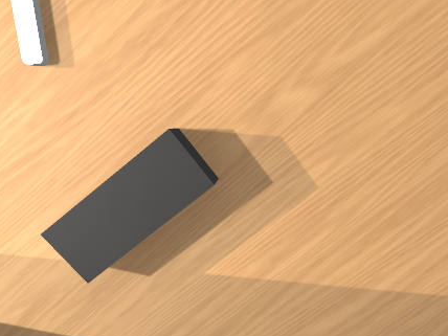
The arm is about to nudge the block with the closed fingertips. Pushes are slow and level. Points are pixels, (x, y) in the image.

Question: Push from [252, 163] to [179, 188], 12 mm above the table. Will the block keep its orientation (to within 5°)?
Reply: Yes.
